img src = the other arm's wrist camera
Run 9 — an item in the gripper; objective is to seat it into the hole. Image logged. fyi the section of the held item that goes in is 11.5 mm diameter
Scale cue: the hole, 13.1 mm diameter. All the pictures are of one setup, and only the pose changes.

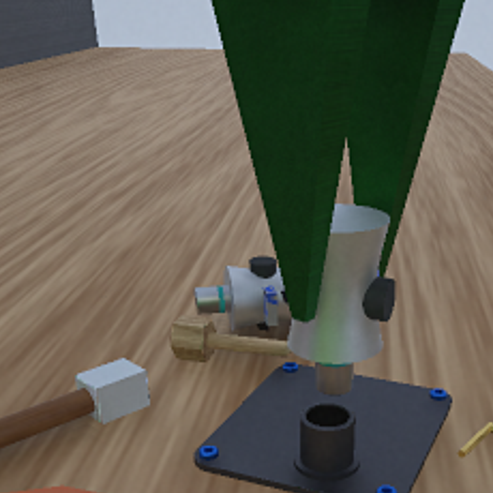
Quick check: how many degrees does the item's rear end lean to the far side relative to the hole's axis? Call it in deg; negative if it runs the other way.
0
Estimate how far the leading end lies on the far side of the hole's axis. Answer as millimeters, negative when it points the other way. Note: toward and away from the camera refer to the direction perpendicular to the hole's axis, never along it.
5
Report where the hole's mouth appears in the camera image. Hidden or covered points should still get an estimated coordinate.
[327, 415]

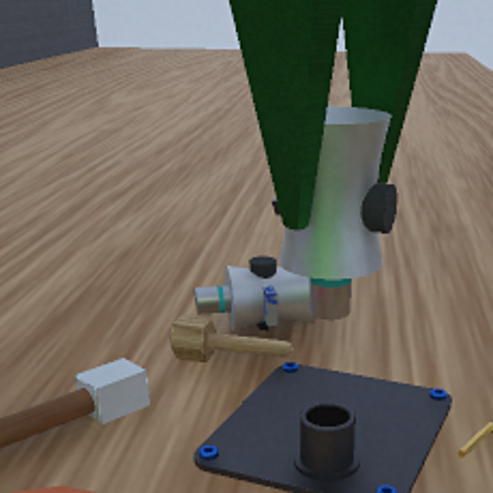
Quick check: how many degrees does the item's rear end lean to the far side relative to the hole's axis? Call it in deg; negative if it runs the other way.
0
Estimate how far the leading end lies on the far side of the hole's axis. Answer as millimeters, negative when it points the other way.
1
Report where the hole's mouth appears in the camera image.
[327, 415]
